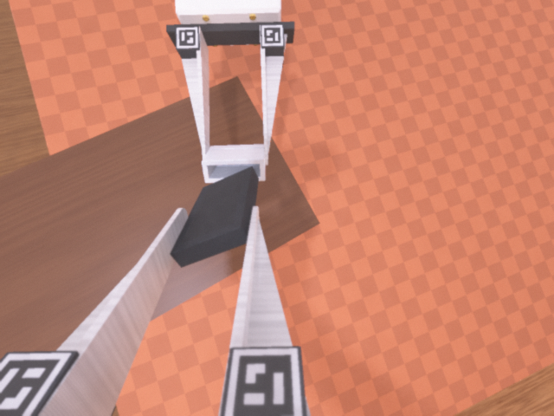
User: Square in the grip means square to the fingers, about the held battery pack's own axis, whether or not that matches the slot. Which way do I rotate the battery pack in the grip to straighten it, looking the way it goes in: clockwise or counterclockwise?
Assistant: clockwise
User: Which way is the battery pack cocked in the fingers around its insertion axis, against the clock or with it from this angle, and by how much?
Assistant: Against the clock, 23°
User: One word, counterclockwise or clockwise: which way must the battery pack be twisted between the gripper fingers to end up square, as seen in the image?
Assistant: clockwise
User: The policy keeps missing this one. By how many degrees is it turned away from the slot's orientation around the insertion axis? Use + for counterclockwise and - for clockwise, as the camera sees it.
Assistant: 23°
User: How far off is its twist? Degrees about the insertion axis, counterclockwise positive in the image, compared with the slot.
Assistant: +23
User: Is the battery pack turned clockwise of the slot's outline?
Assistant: No.
